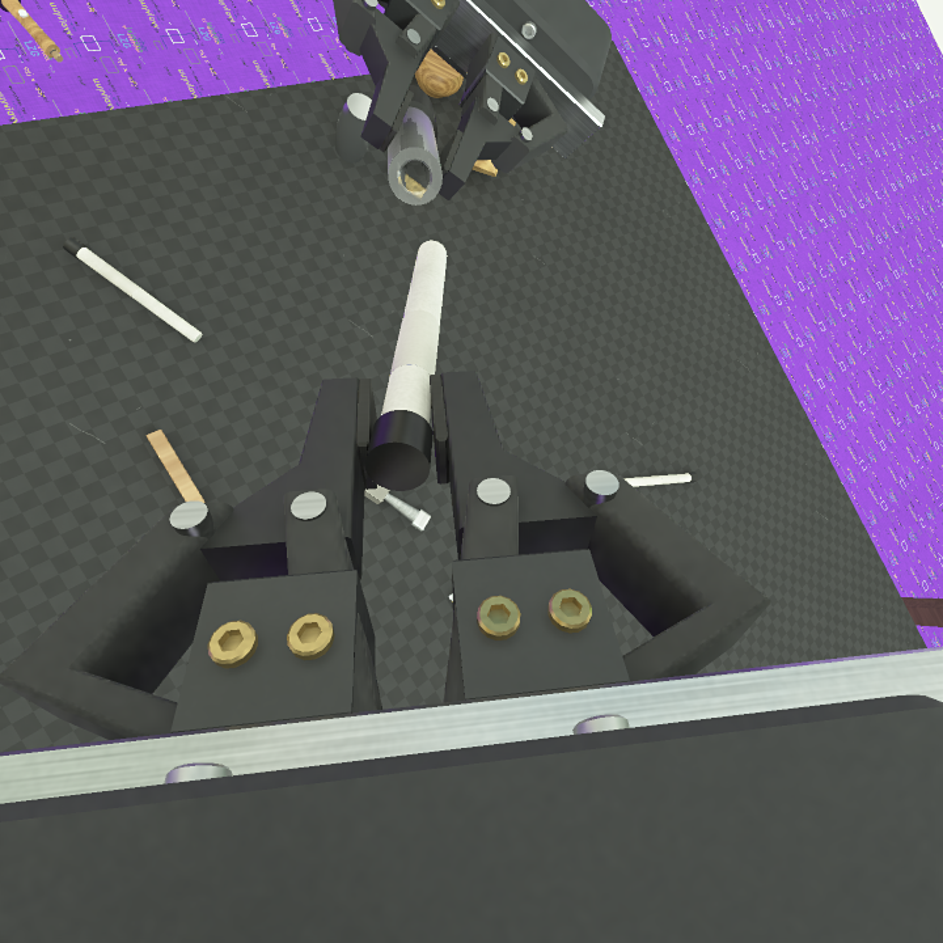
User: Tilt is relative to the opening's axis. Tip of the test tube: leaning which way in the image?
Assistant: Right
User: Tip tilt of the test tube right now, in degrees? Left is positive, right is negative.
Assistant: -6°
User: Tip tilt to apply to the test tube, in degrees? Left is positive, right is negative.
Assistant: +6°
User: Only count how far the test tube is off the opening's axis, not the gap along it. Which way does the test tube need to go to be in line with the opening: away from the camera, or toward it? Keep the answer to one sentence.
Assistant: It needs to go toward the camera.
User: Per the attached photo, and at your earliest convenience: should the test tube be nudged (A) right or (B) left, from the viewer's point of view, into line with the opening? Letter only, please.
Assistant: B
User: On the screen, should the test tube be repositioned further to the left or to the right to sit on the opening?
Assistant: It should be repositioned further to the left.
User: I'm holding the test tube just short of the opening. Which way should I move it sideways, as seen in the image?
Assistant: Left.
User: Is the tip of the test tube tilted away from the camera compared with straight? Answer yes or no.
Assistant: yes
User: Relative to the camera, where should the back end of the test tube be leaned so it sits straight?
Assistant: Away from the camera
